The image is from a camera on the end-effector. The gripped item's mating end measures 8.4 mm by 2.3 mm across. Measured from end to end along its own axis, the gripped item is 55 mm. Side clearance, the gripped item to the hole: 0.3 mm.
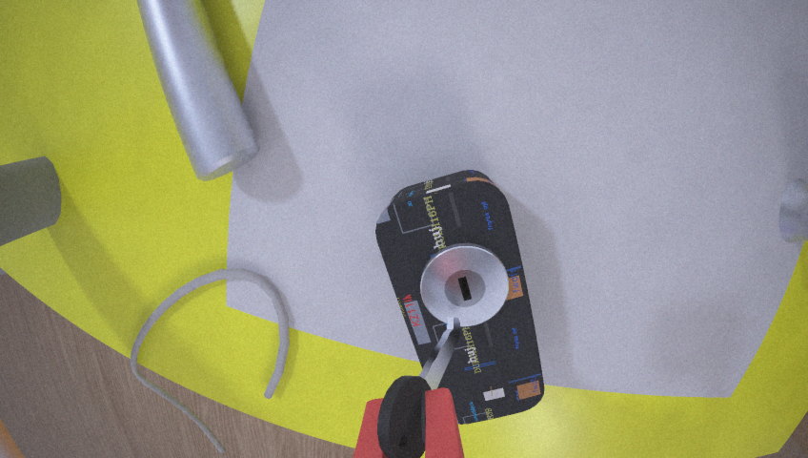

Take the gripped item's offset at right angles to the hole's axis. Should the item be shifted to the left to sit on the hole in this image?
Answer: No
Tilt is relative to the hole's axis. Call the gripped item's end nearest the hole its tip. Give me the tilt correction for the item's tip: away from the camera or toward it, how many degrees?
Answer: Away from the camera, 10°
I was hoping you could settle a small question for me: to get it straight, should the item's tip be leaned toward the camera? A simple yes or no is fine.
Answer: No
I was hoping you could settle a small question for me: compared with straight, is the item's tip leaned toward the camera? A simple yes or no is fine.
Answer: Yes
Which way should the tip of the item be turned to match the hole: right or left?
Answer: Left
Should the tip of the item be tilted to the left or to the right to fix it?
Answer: The tip should be tilted to the left.
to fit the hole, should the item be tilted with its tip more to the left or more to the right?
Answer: left
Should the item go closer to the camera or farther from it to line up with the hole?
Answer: Closer
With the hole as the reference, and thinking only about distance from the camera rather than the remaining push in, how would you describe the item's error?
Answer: Further from the camera than the target
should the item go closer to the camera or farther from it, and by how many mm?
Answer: closer to the camera, 9 mm
